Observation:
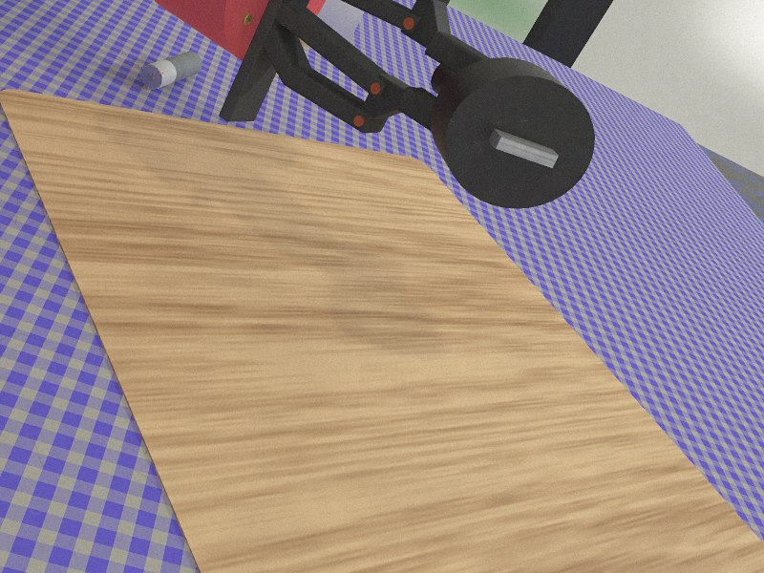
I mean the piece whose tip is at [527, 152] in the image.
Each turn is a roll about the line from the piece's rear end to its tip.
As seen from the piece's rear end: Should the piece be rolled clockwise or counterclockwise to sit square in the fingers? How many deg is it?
Counterclockwise, 6°
